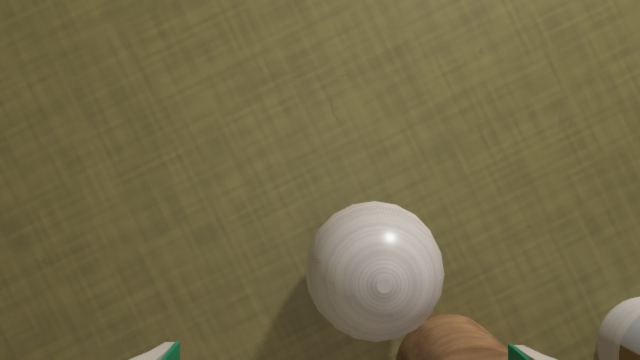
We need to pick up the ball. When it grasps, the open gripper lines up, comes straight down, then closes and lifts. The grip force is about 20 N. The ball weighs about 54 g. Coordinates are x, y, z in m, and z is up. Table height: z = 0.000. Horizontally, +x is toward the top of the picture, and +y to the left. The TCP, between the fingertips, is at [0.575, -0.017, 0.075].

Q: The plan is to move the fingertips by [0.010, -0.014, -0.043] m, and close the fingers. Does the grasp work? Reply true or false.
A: true

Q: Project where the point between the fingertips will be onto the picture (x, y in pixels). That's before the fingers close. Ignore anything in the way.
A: [372, 285]

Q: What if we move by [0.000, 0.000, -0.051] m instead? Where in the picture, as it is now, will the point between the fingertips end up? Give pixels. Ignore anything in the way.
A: [336, 303]

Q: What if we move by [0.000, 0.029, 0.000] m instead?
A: [249, 353]

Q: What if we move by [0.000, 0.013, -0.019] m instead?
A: [304, 330]

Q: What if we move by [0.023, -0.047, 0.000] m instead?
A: [498, 275]

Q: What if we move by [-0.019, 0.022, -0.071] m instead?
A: [287, 332]
